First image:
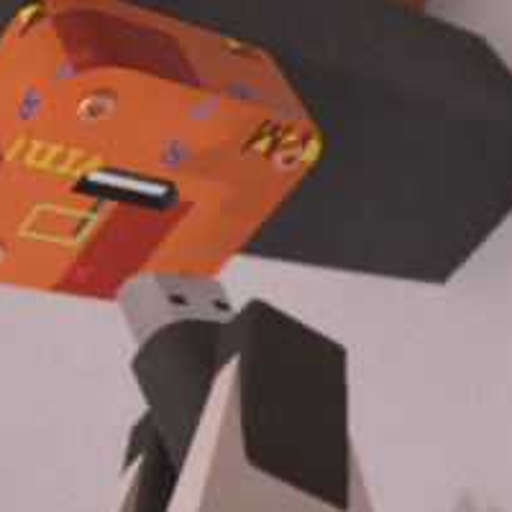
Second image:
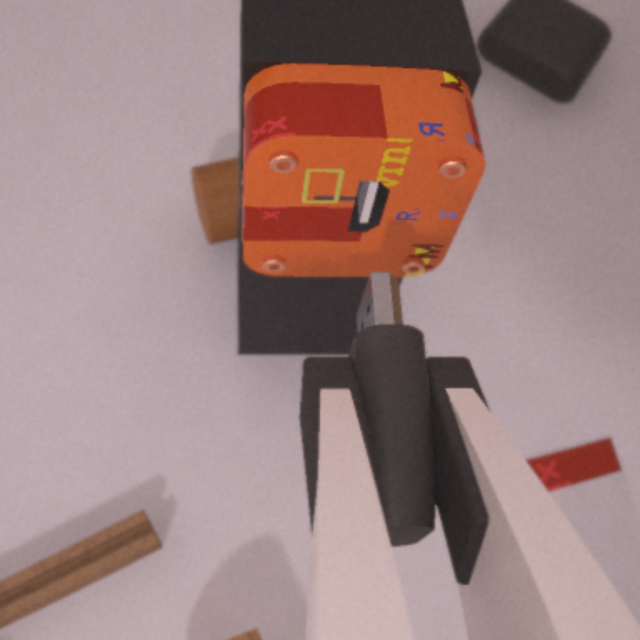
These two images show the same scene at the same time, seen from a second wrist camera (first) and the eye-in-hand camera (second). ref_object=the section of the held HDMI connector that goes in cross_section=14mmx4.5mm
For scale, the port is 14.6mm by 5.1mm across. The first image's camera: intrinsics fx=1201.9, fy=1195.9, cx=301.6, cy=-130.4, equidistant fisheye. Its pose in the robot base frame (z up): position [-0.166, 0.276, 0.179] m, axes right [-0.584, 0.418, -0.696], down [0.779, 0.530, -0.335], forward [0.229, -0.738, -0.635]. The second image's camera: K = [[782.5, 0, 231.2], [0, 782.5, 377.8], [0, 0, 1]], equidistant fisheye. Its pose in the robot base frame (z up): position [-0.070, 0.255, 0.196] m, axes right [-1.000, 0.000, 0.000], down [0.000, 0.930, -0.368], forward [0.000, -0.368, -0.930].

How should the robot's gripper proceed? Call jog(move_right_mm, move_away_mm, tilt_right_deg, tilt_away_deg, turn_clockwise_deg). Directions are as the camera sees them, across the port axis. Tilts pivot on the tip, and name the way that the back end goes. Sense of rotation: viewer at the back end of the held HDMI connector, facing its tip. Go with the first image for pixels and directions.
jog(0.1, 0.2, 0, 0, 0)
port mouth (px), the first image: [130, 188]
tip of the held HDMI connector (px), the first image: [174, 286]
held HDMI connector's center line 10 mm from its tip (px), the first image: [208, 356]
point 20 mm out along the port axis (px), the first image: [190, 316]
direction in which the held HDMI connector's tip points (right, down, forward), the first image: [-0.42, -0.53, 0.74]
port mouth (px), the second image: [369, 207]
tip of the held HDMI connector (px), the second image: [377, 293]
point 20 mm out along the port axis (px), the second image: [379, 320]
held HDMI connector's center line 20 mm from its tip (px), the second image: [388, 420]
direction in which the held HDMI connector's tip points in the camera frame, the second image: [0.00, -0.93, 0.37]
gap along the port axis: 15.7 mm
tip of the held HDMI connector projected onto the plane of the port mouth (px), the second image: [369, 207]
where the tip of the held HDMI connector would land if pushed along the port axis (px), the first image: [128, 187]
